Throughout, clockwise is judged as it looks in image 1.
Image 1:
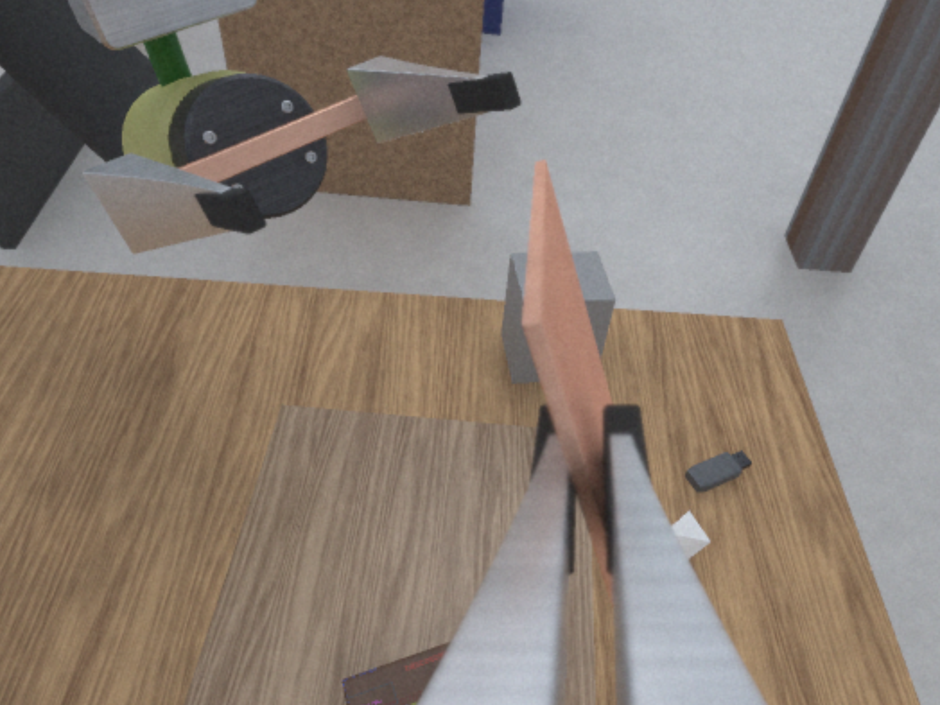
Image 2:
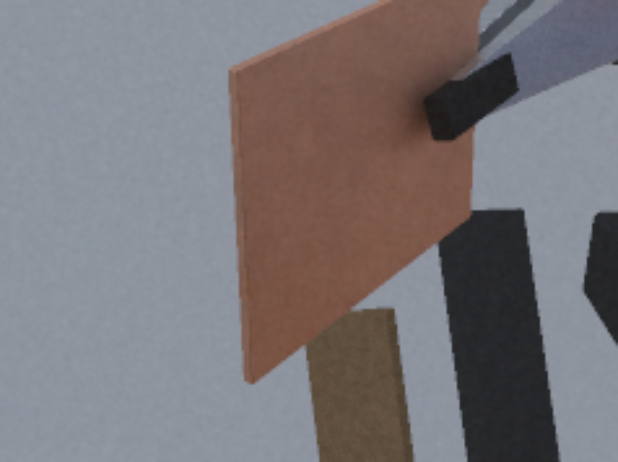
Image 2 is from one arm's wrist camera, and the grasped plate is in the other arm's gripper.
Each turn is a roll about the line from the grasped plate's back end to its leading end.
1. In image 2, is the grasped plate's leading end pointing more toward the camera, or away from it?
toward
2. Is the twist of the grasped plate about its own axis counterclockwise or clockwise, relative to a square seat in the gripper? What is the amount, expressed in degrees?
counterclockwise, 14°
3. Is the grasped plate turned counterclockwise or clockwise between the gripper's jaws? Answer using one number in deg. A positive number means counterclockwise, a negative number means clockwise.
+14
